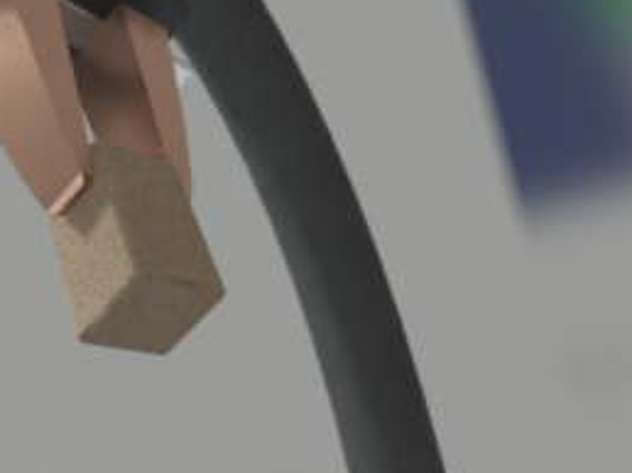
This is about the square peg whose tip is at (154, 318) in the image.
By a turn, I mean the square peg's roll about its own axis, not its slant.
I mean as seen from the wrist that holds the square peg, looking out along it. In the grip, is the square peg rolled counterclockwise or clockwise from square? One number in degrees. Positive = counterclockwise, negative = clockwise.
-4
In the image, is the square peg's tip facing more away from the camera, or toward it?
toward
